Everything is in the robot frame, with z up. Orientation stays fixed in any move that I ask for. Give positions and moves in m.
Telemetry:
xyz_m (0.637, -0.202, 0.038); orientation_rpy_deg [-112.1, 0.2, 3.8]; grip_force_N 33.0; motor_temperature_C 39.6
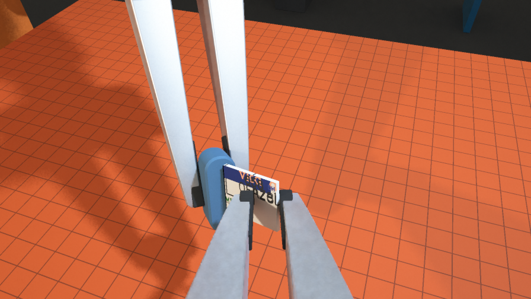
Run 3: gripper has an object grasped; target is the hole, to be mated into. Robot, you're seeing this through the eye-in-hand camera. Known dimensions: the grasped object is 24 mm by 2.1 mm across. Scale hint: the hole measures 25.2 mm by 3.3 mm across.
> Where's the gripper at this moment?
(0.637, -0.202, 0.038)

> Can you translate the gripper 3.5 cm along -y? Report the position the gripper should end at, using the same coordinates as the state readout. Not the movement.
(0.637, -0.237, 0.038)
